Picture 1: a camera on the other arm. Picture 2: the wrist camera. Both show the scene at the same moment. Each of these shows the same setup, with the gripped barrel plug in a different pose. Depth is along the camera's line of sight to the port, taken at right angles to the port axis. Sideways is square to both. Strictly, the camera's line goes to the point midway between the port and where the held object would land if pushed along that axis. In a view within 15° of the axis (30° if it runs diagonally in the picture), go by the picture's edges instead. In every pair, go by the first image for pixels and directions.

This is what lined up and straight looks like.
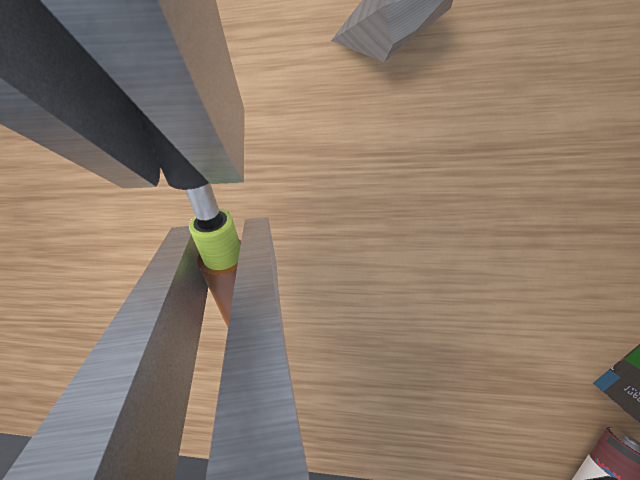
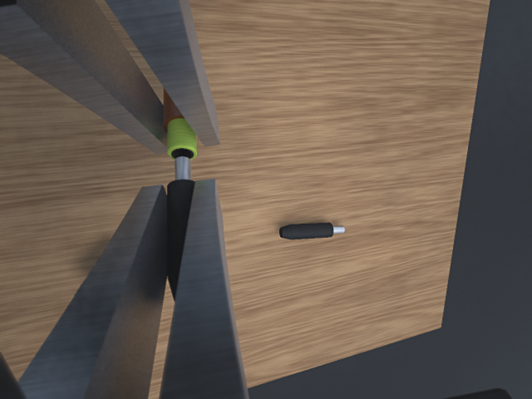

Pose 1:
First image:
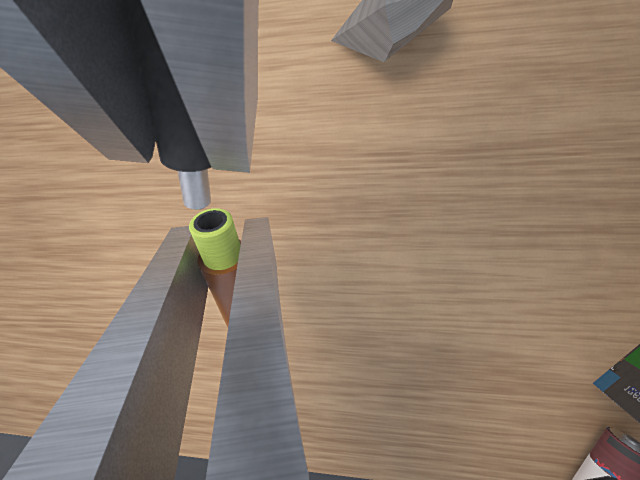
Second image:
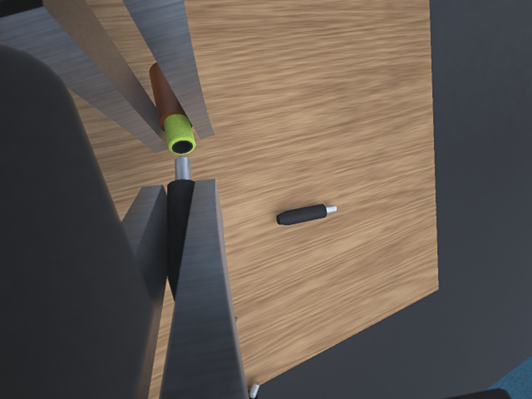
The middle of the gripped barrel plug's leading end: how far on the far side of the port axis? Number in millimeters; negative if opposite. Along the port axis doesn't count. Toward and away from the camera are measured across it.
-4

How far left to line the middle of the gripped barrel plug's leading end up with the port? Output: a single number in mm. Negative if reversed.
-1

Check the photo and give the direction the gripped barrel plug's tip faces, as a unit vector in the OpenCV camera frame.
[-0.14, 0.72, 0.68]

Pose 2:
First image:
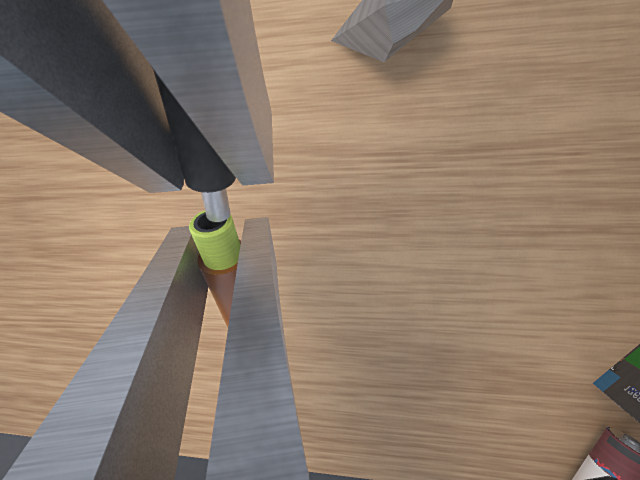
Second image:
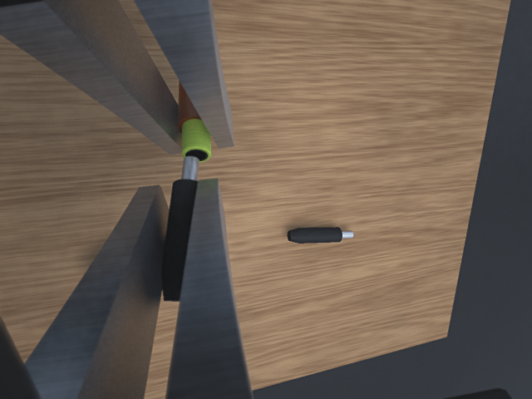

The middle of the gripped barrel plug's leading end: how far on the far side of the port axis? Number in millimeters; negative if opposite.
0

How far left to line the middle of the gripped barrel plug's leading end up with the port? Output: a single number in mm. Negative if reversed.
2

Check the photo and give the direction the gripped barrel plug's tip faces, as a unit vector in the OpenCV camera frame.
[-0.06, 0.70, 0.71]

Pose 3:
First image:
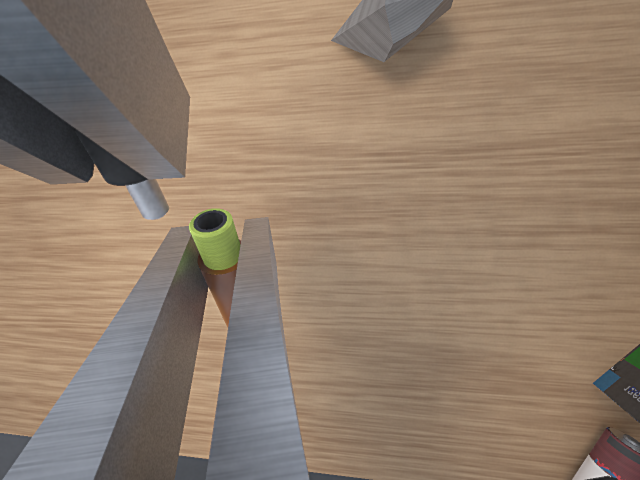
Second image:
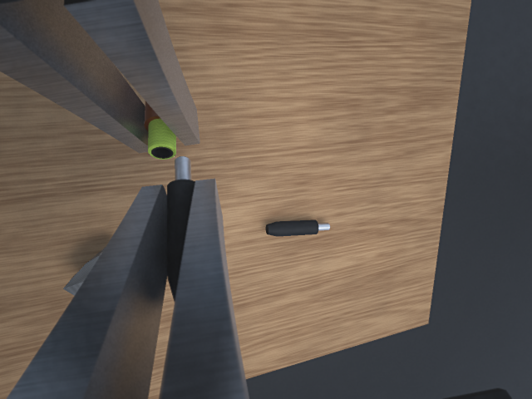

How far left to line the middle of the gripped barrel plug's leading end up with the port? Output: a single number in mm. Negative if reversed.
-10

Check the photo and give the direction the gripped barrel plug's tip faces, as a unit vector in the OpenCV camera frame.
[0.03, 0.70, 0.71]
